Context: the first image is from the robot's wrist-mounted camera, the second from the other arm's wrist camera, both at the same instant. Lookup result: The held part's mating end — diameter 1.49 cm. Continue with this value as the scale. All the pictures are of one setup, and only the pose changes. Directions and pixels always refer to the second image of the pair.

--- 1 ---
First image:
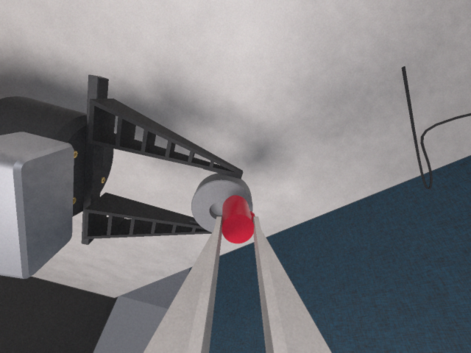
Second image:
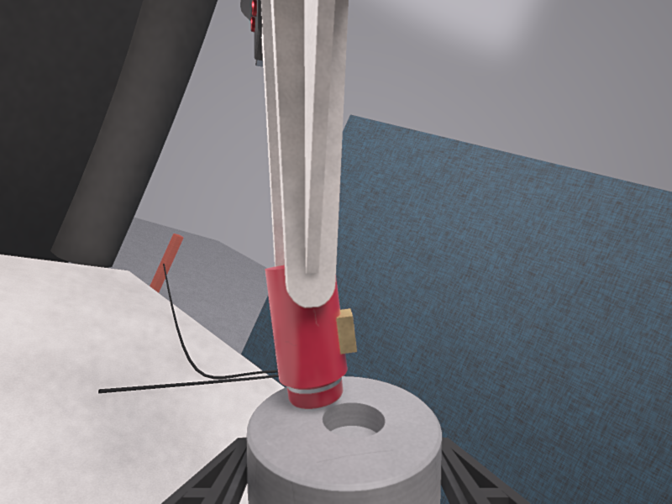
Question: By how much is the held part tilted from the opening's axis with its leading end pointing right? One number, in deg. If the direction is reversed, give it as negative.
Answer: +7.0
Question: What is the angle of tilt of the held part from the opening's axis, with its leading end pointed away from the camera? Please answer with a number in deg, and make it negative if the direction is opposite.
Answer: -1.6
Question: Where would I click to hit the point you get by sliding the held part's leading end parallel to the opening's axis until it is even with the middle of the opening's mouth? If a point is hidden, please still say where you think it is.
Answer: (316,399)
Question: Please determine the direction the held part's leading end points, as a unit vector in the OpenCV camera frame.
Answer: [0.12, 0.99, 0.03]

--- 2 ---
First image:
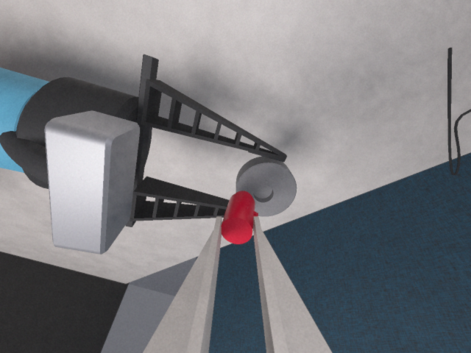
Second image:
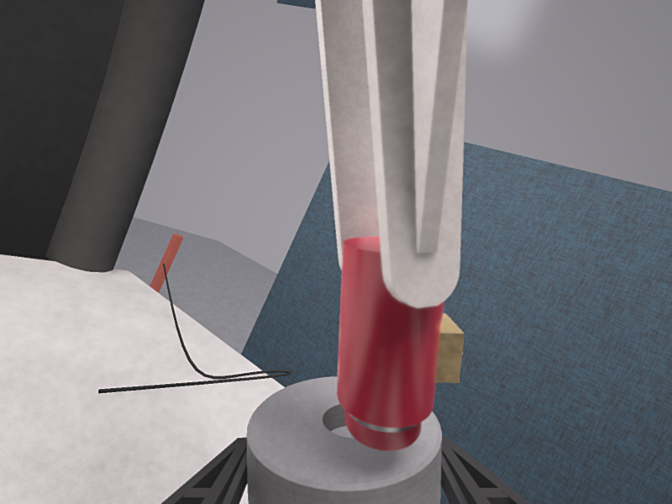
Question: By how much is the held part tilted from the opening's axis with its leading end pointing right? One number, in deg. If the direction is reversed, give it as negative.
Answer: -2.7
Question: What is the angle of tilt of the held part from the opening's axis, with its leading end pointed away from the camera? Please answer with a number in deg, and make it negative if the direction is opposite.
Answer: +6.9
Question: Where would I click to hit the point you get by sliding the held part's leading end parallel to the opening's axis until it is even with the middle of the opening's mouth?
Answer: (381,461)
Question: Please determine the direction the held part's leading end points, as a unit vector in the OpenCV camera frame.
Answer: [-0.04, 0.98, 0.19]
